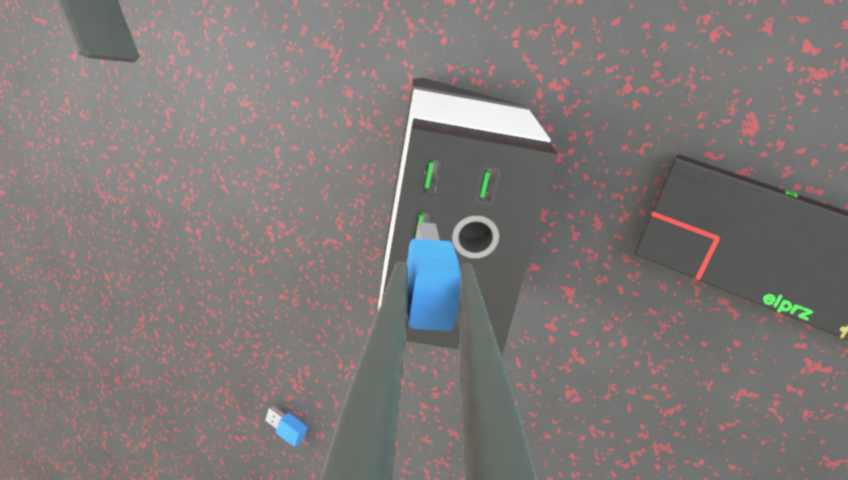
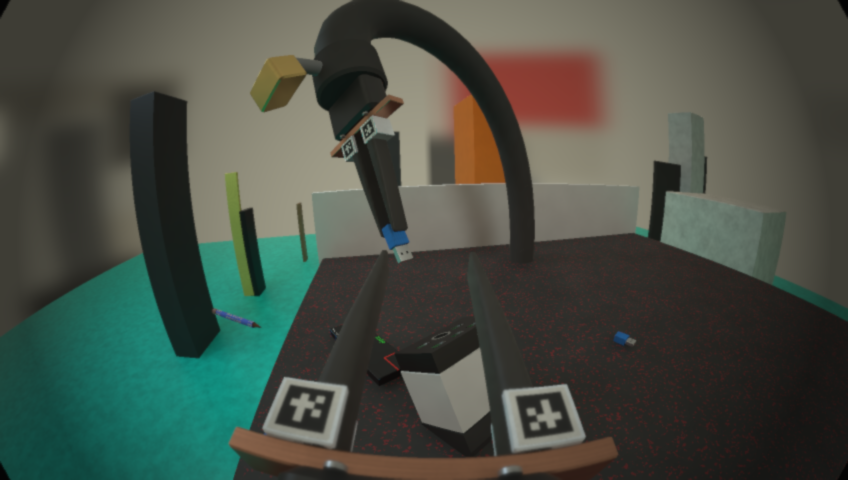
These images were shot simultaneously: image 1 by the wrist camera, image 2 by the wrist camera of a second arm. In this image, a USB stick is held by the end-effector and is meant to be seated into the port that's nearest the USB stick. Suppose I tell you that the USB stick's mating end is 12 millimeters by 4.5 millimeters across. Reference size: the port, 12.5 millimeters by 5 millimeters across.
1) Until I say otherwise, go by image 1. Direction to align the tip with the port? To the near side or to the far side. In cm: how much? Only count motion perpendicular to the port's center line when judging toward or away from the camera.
Far side, 0.47 cm
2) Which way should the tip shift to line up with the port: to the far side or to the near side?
Far side
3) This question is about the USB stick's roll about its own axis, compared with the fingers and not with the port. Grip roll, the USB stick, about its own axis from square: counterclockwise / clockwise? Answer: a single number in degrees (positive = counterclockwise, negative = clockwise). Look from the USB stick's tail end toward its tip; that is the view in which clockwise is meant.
-7
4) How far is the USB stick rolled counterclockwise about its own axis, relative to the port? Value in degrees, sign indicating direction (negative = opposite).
+2
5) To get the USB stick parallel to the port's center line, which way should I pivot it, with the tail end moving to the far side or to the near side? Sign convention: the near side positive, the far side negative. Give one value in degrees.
+1
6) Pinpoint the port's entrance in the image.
(431, 176)
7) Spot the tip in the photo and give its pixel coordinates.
(423, 243)
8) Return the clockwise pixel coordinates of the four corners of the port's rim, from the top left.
(427, 158), (441, 161), (435, 193), (421, 191)
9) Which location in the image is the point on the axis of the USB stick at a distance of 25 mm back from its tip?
(433, 292)
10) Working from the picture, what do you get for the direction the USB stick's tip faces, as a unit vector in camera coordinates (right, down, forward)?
[-0.08, -0.42, 0.90]
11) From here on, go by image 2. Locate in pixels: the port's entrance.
(438, 344)
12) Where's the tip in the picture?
(405, 260)
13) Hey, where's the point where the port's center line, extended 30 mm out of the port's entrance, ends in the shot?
(425, 308)
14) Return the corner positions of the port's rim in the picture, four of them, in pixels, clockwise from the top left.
(430, 347), (442, 341), (446, 341), (434, 347)
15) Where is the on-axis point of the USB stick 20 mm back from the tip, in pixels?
(395, 236)
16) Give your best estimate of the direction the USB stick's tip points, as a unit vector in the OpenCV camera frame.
[0.39, 0.90, -0.19]
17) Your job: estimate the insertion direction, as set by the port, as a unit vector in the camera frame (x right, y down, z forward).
[0.34, 0.93, -0.12]
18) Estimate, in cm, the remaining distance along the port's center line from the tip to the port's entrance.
6.90 cm
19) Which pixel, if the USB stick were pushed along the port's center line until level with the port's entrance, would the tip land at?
(437, 346)
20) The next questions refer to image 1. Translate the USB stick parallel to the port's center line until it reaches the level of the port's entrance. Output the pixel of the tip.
(424, 164)
